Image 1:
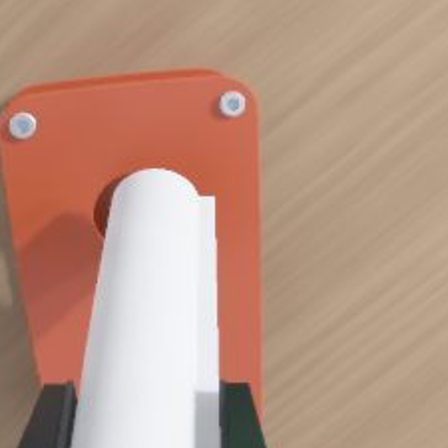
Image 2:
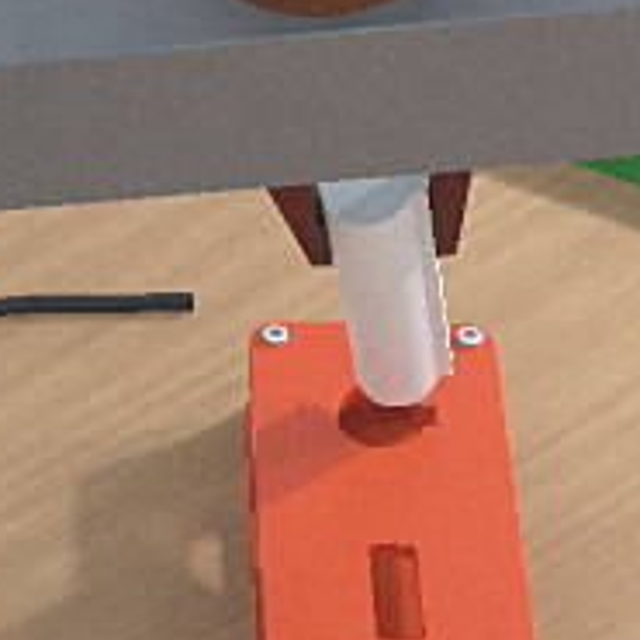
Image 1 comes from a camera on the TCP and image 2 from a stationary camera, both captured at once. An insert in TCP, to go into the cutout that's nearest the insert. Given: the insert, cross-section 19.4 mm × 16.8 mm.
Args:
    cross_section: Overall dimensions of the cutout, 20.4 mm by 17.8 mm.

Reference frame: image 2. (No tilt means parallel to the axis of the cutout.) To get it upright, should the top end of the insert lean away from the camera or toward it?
away

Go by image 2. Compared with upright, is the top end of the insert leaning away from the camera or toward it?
toward

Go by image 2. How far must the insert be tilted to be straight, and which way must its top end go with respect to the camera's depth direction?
18.1 degrees, top end away from the camera

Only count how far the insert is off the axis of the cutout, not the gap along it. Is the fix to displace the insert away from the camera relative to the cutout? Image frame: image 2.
No

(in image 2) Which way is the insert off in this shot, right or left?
It's off to the right.

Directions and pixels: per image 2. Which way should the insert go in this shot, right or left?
It should go left.

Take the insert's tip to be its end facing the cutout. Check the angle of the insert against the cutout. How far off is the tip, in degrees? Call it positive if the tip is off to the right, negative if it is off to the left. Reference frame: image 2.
+7.8°

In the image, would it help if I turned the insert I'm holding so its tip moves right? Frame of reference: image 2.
No

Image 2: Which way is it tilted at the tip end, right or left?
right
